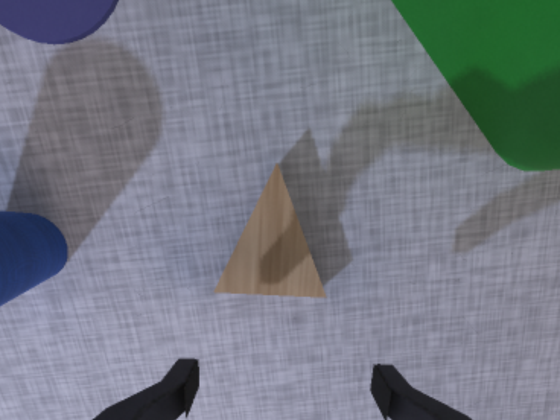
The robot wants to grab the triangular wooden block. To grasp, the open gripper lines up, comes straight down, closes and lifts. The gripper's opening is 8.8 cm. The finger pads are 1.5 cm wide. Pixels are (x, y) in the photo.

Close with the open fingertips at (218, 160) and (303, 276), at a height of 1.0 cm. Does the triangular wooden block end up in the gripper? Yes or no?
No
